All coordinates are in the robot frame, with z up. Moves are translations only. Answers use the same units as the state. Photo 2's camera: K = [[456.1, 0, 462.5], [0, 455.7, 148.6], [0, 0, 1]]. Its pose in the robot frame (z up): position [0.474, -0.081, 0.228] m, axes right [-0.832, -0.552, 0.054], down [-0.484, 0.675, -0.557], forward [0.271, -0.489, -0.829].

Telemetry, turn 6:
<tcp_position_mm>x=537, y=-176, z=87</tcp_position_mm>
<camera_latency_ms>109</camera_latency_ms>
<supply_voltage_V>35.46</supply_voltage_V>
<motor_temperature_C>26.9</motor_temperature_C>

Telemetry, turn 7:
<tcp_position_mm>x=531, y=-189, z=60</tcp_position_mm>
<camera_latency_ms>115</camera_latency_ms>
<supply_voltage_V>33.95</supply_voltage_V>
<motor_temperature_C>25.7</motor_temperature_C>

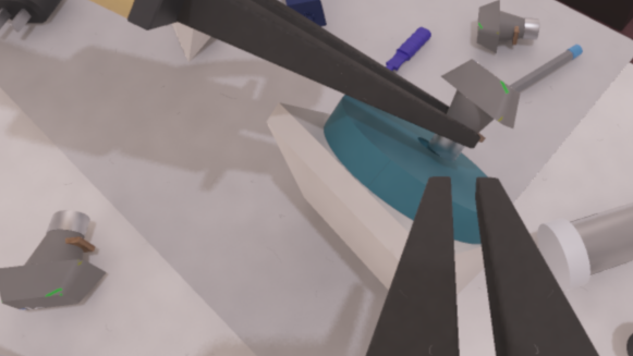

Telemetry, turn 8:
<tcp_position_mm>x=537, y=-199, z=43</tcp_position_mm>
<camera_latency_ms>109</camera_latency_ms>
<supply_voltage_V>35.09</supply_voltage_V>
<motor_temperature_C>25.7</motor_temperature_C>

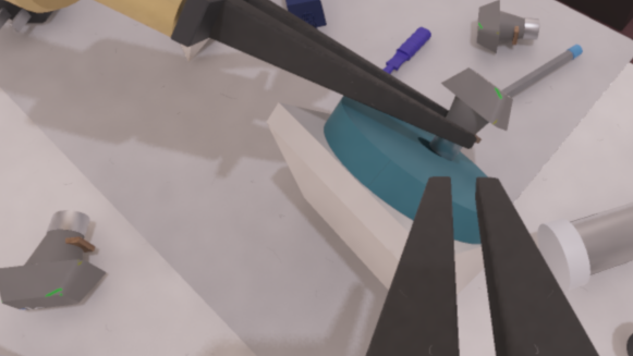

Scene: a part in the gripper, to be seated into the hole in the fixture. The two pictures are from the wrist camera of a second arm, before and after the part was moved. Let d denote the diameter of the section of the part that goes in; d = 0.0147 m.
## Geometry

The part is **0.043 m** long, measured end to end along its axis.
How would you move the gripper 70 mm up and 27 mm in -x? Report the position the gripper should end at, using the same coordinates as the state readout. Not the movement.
x=510, y=-199, z=113

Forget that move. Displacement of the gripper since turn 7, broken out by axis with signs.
x=6, y=-10, z=-17
